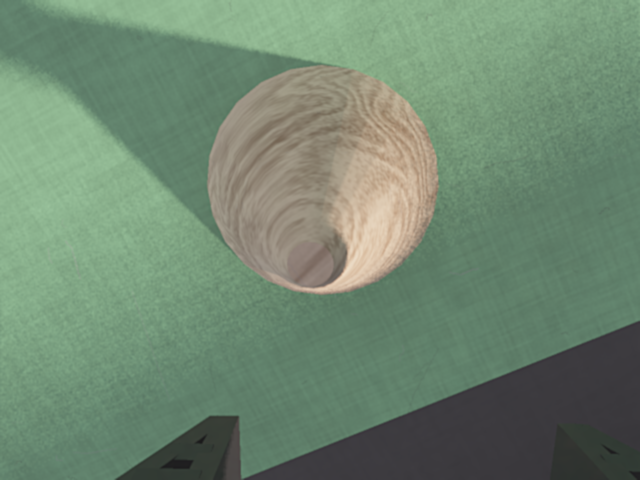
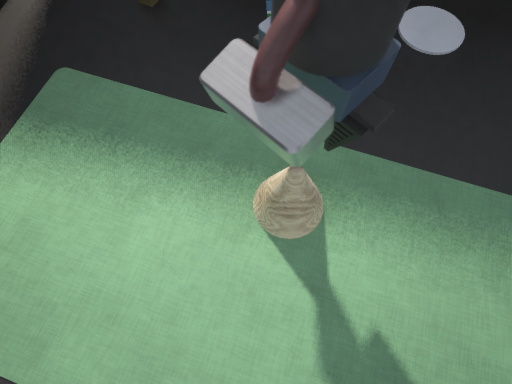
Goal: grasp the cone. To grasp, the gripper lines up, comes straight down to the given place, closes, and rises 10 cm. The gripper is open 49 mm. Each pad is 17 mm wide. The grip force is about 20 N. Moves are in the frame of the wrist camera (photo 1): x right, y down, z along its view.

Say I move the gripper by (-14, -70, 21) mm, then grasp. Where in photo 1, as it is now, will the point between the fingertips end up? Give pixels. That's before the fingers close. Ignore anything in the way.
(310, 62)

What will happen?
The fingers miss it, and close on air.
